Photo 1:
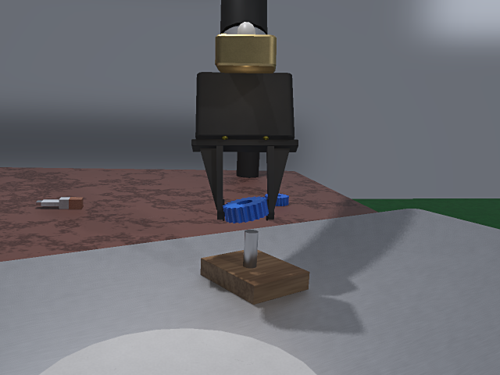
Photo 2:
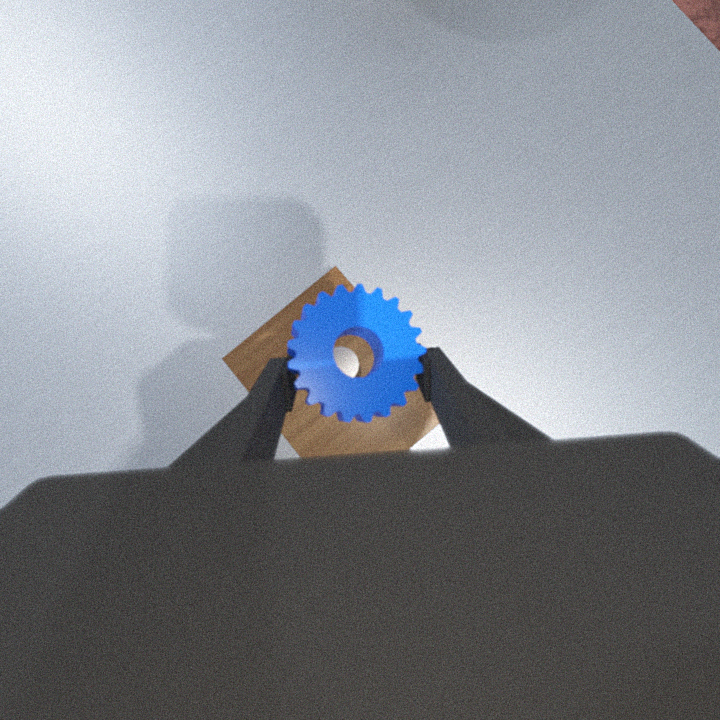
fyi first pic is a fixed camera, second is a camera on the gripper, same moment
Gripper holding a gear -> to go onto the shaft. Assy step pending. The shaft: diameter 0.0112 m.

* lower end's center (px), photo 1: (247, 216)
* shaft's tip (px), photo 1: (251, 231)
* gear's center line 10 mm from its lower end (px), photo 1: (245, 204)
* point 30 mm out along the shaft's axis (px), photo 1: (253, 195)
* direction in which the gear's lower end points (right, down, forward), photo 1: [0.17, 0.97, 0.18]
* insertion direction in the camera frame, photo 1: [-0.05, 0.98, 0.18]
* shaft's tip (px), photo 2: (340, 364)
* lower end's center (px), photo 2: (351, 357)
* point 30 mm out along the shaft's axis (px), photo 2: (329, 351)
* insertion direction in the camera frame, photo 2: [0.03, 0.11, 0.99]
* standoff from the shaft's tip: 12 mm
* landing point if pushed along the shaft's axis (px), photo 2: (353, 362)
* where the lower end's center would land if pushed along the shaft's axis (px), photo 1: (246, 231)
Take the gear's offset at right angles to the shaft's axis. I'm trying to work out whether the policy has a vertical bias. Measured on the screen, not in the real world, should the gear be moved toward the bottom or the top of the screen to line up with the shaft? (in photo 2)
Bottom
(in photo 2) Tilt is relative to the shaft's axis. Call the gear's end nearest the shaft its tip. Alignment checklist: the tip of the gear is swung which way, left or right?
left
